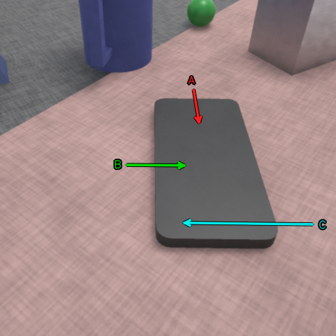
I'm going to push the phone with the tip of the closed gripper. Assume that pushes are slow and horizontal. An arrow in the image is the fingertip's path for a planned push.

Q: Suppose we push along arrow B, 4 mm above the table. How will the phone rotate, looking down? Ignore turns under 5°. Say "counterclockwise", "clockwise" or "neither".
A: counterclockwise
